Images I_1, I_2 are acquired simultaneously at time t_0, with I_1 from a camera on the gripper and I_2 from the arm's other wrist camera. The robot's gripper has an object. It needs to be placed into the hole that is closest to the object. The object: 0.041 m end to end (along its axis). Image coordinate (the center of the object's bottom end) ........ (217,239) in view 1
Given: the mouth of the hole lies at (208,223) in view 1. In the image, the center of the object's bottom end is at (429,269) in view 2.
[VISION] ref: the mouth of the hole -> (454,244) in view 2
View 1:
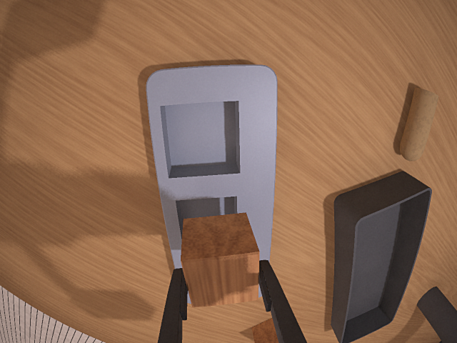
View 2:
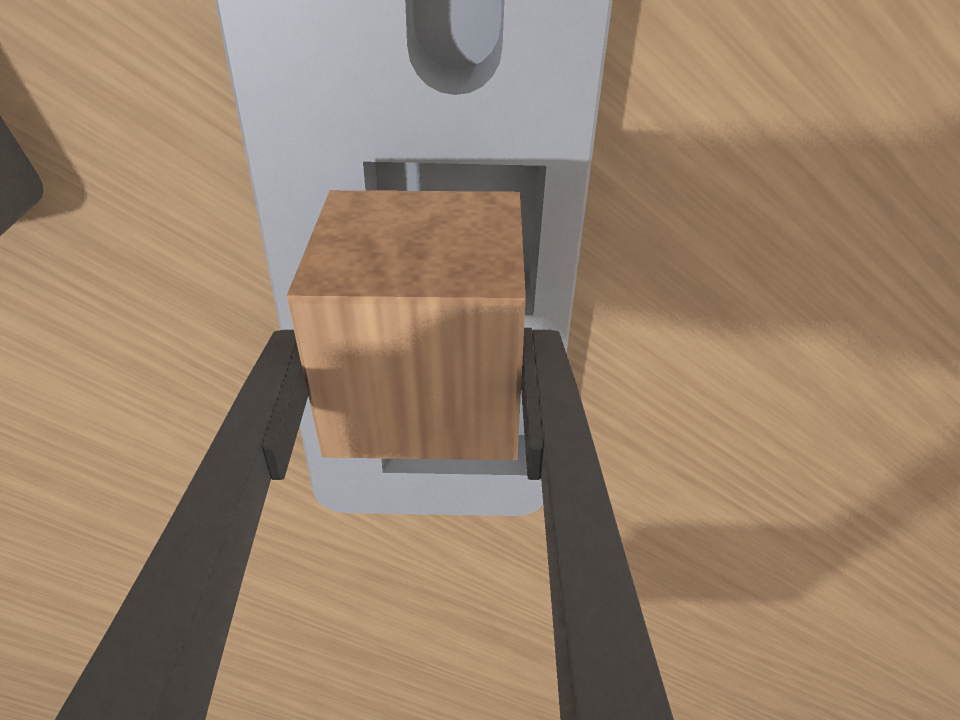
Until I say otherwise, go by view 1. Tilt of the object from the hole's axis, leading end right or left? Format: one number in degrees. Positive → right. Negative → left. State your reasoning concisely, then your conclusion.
Leading end at (217,239)
30 mm back along its center line: (221,270)
If it were straight, that would be at (220,270)
The difference has a component of 0.8 px right
At about 1.7 px/mm, that's 0.8 / 1.7 = 0.5 mm
Its rear end leans asin(0.5 / 30) = 1° that way, so its leading end points left
So: -1
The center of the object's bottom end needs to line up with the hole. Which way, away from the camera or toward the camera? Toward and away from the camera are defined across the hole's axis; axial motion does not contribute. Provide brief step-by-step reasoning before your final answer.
View 1: leading end at (217,239), hole at (208,223)
View 2: leading end at (429,269), hole at (454,244)
Let g be the gap along the axis, d the offset away from view 1's camera, and s the offset to the right in view 1
s ≈ 5.4 mm
In view 1 it looks 11.3 mm out along the axis: 0.57 g + 0.82 d - 0.02 s = 11.3
In view 2 it looks 6.2 mm out along the axis: 0.5 g - 0.87 d + 0.04 s = 6.2
Solving: g = 16.4 mm, d = 2.5 mm
So: toward
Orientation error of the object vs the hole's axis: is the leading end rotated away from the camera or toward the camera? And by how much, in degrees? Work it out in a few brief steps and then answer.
Leading end at (217,239)
30 mm back along its center line: (221,270)
If it were straight, that would be at (220,270)
The difference has a component of 0.5 px toward the camera
At about 1.16 px/mm, that's 0.5 / 1.16 = 0.4 mm
Its rear end leans asin(0.4 / 30) = 1° that way, so its leading end points away from the camera
So: away, 1°
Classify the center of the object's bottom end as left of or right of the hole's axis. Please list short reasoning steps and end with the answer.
Leading end at (217,239), hole at (208,223)
Gap along the axis ≈ 16.3 mm
Pushed straight in, it lands at (215,226)
Its miss has a component of 7.4 px right
Scale that way ≈ 1.35 px/mm
Offset = 7.4 / 1.35 = 5.5 mm
So: right
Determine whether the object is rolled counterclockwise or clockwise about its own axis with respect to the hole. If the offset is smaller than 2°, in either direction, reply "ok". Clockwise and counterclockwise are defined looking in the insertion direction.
ok
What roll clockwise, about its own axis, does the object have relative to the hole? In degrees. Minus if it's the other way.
-1
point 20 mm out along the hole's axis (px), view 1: (209,240)
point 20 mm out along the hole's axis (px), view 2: (452,287)
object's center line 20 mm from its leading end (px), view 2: (422,320)
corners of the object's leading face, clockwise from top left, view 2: (335,192), (515,193), (510,336), (356,334)
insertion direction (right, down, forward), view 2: [0.00, -0.63, 0.78]
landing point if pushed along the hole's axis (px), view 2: (433,235)
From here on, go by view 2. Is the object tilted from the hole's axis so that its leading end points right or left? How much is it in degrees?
right, 1°
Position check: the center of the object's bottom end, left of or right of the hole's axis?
left
